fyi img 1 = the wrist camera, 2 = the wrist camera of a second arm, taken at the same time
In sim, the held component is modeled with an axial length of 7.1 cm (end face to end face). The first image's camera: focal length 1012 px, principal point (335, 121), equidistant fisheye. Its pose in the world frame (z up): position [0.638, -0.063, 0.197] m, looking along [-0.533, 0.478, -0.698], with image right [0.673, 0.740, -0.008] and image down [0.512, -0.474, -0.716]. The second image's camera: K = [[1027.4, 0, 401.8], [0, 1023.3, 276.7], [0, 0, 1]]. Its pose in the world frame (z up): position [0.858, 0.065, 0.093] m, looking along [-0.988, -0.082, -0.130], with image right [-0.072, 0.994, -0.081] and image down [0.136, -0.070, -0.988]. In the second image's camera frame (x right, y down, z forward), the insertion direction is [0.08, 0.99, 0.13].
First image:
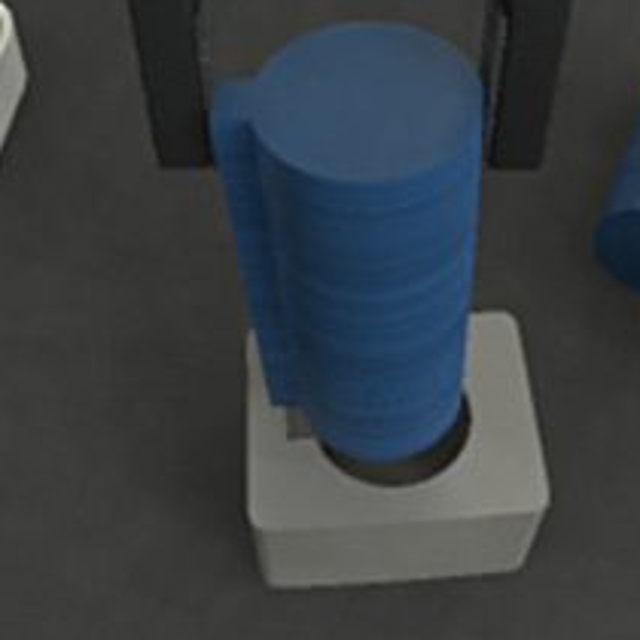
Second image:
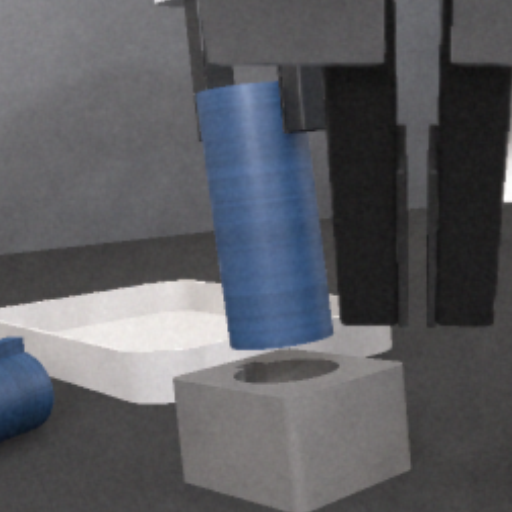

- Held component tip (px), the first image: (380, 387)
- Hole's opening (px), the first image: (391, 415)
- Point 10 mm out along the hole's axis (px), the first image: (393, 388)
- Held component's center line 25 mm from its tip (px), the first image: (376, 308)
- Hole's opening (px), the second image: (286, 370)
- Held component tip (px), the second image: (282, 339)
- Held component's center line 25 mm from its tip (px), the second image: (270, 253)
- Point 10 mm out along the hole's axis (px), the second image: (283, 336)
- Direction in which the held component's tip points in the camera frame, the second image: [0.12, 0.99, 0.10]
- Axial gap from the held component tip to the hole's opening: 8.5 mm
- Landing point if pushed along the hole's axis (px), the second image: (285, 368)
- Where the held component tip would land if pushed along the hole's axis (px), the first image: (379, 410)

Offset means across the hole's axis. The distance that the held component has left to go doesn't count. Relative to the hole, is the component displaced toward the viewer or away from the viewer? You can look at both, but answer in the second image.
Away from the viewer

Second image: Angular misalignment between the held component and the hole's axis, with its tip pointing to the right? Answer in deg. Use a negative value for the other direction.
2

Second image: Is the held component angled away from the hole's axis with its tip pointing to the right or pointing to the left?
Right

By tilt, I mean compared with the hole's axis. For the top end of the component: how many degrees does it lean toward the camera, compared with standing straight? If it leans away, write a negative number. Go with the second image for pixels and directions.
-2°

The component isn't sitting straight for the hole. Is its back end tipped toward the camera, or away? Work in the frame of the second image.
Away

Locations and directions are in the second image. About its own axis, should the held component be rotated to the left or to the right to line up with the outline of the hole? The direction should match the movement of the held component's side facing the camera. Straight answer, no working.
Right

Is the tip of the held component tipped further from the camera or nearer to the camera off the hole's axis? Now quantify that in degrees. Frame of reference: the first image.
0 degrees

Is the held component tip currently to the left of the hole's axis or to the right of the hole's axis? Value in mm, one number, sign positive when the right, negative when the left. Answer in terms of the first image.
-2.4

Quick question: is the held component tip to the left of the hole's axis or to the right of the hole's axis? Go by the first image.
Left
